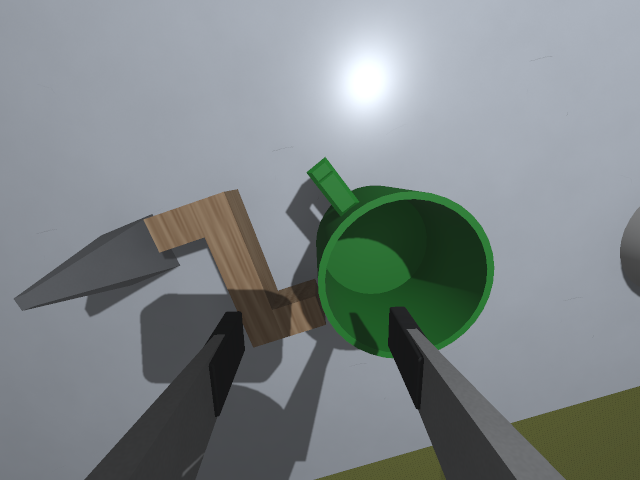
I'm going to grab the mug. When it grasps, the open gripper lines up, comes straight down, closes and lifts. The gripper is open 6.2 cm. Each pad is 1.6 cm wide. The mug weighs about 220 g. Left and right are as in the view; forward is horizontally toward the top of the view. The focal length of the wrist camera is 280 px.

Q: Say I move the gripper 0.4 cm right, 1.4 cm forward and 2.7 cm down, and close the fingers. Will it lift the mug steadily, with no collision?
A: Yes.

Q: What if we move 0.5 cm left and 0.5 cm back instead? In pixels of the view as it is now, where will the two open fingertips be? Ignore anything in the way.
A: (233, 341) and (376, 337)

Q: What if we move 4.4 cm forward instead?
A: (236, 230) and (394, 226)

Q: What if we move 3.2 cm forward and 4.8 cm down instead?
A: (260, 235) and (369, 232)

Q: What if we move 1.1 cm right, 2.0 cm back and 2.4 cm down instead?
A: (277, 339) and (394, 336)

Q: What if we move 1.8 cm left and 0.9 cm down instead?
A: (208, 321) and (344, 317)

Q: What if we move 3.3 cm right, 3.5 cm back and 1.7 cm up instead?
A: (321, 433) and (475, 427)

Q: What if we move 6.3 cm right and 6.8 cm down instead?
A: (362, 274) and (454, 272)
